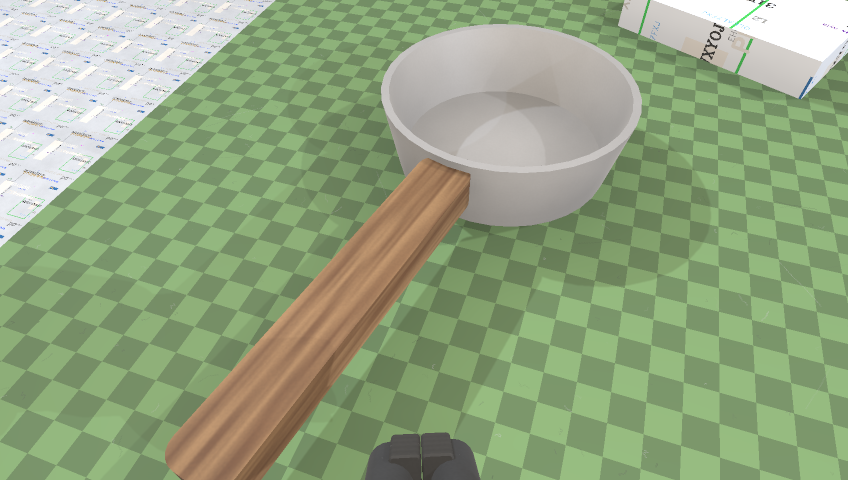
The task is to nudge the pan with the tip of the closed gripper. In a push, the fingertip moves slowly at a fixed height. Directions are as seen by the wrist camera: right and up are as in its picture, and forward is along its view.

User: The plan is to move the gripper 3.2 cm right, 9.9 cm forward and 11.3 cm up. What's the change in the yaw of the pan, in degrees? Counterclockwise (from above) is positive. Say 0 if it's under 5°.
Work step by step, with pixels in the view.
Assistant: The push goes from (421, 462) to (494, 115).
In the view, it goes mostly up.
The center of mass is at (490, 146). Projected to the push's height, it's at (493, 117).
The push's line passes through the center of mass.
Pushing up, through the center of mass, slides it with almost no turn.
Answer: 0

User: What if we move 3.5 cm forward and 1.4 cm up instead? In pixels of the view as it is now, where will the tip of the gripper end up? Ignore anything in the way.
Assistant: (421, 375)
